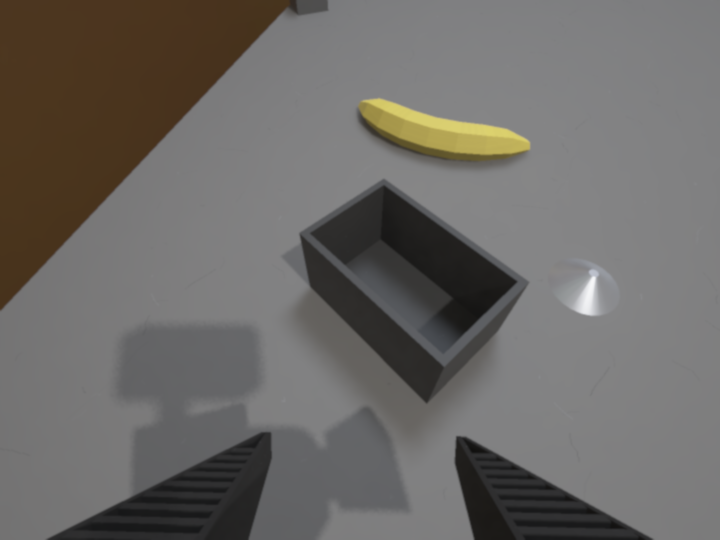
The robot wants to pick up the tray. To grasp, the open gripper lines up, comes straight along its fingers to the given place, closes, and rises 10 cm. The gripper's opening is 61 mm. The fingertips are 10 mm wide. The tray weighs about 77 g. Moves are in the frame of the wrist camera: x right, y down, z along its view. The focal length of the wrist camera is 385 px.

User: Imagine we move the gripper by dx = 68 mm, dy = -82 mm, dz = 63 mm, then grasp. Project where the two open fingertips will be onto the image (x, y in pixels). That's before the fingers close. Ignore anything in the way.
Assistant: [437, 223] and [561, 225]

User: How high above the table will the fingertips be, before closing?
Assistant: 71 mm

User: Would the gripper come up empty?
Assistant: Yes

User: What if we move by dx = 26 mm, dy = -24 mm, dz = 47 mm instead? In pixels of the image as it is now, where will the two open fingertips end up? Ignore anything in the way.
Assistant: [352, 346] and [487, 348]

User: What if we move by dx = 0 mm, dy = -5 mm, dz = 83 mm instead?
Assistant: [306, 367] and [417, 369]

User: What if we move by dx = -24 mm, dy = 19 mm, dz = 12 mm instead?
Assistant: [212, 482] and [380, 486]

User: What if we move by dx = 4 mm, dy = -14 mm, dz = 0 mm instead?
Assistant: [284, 404] and [468, 407]
